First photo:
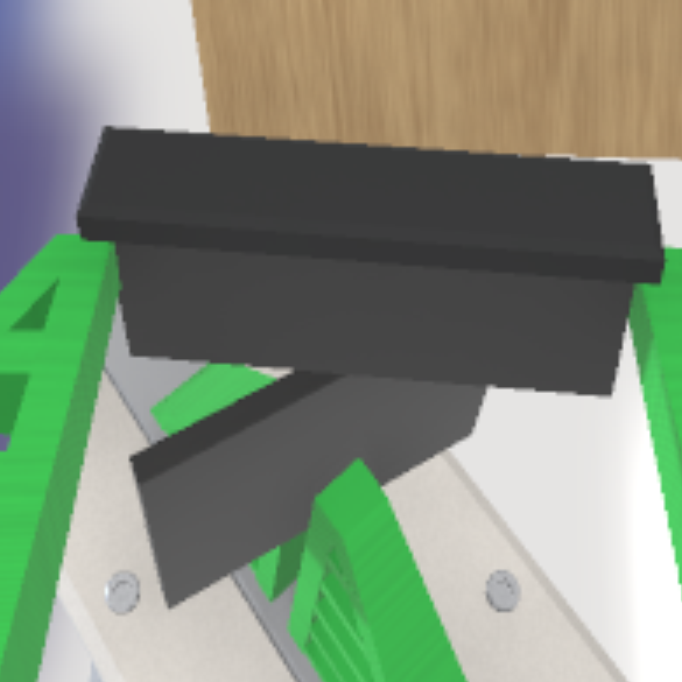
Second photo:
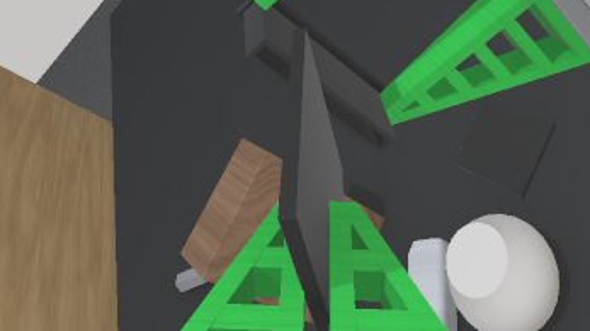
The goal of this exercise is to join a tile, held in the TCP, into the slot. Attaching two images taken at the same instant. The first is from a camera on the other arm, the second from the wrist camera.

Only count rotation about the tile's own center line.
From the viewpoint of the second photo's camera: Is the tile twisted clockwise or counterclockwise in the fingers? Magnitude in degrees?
12° counterclockwise
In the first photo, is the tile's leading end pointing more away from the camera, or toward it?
Toward
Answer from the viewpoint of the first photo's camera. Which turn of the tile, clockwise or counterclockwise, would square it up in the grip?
Counterclockwise
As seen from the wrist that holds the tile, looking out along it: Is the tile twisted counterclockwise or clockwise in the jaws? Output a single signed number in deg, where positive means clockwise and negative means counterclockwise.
-12
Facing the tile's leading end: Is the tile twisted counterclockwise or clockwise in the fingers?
Clockwise
